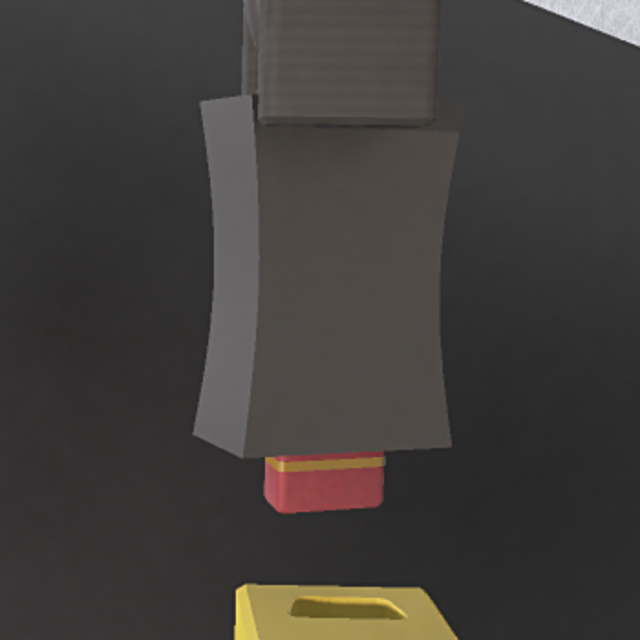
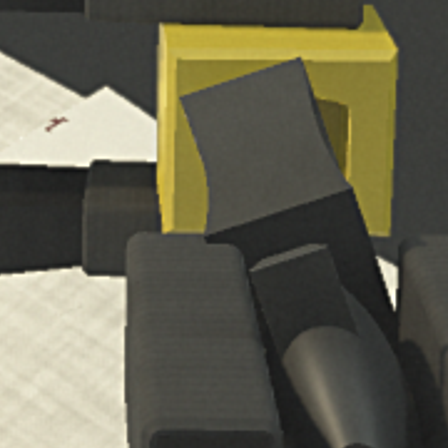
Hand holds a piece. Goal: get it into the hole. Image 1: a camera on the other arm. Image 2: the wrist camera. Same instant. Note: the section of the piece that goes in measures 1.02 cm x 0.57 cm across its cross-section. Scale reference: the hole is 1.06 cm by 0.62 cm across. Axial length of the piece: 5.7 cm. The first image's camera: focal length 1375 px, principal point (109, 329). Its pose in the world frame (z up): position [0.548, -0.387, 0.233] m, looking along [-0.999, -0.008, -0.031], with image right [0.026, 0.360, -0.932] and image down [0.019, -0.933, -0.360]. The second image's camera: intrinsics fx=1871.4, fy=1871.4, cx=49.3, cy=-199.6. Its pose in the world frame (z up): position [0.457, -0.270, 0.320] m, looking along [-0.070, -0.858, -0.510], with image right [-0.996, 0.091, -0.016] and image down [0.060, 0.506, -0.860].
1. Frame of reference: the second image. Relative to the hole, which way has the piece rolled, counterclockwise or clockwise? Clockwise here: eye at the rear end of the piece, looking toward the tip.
counterclockwise

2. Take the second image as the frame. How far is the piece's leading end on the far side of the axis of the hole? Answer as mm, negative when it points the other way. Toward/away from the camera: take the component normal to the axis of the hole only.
-5.2

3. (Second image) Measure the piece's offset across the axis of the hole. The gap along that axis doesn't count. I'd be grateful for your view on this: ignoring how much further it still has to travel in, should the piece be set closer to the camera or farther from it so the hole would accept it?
farther

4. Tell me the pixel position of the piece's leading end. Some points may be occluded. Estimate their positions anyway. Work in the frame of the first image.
(318, 502)

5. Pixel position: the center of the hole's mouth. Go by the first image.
(344, 607)

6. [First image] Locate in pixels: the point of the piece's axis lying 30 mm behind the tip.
(328, 159)

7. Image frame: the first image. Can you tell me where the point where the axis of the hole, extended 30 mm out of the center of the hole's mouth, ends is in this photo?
(354, 285)

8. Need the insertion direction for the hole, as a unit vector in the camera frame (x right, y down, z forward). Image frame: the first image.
[-0.01, 0.99, 0.11]

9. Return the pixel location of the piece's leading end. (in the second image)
(268, 155)

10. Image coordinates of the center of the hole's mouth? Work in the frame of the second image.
(316, 147)

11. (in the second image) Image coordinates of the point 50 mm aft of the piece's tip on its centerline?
(353, 444)

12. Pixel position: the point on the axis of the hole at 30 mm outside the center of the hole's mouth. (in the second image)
(365, 283)

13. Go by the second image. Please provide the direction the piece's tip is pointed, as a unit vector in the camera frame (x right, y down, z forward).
[0.01, -0.18, 0.98]

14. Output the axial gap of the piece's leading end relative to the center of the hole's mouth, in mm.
11.2 mm

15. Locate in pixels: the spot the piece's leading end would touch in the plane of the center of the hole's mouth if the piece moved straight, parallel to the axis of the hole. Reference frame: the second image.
(256, 112)

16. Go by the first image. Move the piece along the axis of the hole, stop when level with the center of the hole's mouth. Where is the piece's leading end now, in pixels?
(314, 626)
